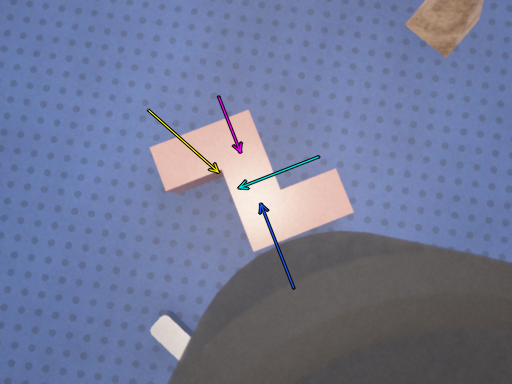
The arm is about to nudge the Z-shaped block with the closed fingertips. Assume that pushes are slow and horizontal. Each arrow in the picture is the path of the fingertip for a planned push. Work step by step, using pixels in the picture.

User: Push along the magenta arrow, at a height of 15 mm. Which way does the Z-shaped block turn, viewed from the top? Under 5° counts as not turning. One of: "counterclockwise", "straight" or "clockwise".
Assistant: Center of mass: (251, 182)
Path: (218, 96) to (240, 151)
The line of the push goes through the center of mass.
That leaves almost no lever to turn it.
Answer: straight
